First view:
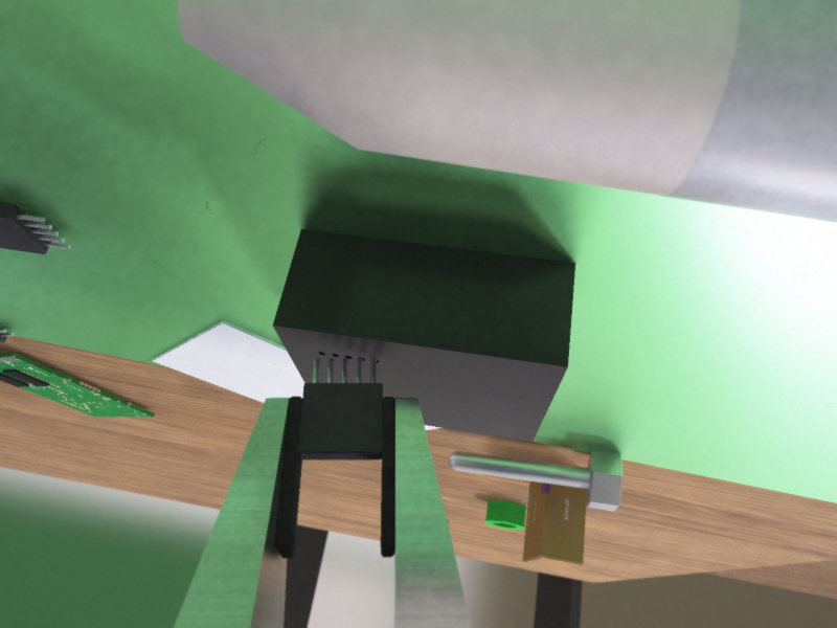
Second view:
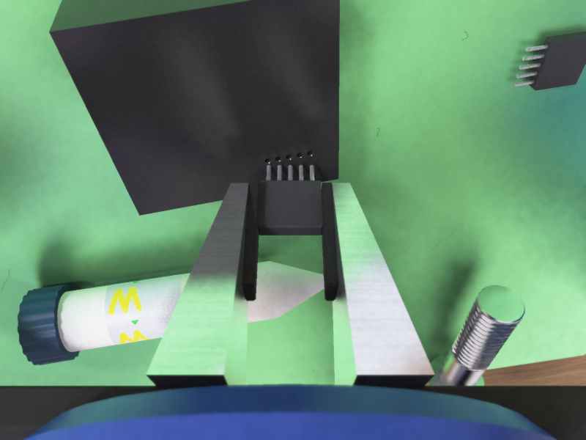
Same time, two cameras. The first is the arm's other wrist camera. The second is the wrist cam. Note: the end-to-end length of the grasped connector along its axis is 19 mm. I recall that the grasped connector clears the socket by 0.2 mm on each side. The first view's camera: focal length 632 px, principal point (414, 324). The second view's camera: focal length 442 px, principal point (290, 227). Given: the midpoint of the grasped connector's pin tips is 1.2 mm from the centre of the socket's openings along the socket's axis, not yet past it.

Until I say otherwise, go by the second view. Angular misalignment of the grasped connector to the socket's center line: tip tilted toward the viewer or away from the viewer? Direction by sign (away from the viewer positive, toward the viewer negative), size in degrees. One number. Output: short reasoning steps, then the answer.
Tip at (290, 166)
10 mm back along its center line: (290, 199)
If it were straight, that would be at (298, 195)
The difference has a component of 3.0 px away from the viewer
At about 3.17 px/mm, that's 3.0 / 3.17 = 0.9 mm
Its back end leans asin(0.9 / 10) = 5° that way, so its tip points toward the viewer
So: -5

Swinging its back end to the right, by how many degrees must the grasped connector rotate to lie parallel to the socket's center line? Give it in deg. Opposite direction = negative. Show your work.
Tip at (290, 166)
10 mm back along its center line: (290, 199)
If it were straight, that would be at (298, 195)
The difference has a component of 9.0 px to the left
At about 4.48 px/mm, that's 9.0 / 4.48 = 2.0 mm
Its back end leans asin(2.0 / 10) = 12° that way, so its tip points to the right
So: 12

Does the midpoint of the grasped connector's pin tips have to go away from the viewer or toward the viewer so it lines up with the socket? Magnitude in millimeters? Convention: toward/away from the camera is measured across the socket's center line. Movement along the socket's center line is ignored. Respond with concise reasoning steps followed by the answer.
The second view: tip at (290, 166), socket at (289, 157)
The first view: tip at (345, 359), socket at (348, 357)
Let g be the gap along the axis, d the offset away from the second view's camera, and s the offset to the right in the second view
s ≈ -0.3 mm
In the second view it looks 2.1 mm out along the axis: 0.64 g + 0.77 d = 2.1
In the first view it looks 0.5 mm out along the axis: 0.93 g - 0.33 d + 0.12 s = 0.5
Solving: g = 1.2 mm, d = 1.7 mm
So: 1.7 mm toward

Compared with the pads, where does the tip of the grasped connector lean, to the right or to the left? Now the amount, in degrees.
0°
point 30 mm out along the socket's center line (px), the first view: (309, 523)
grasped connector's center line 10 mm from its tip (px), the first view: (342, 409)
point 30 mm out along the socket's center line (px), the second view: (316, 255)
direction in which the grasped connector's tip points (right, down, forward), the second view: [0.00, -0.83, 0.56]
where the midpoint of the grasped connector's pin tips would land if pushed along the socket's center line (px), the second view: (289, 163)
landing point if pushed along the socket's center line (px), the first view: (346, 353)
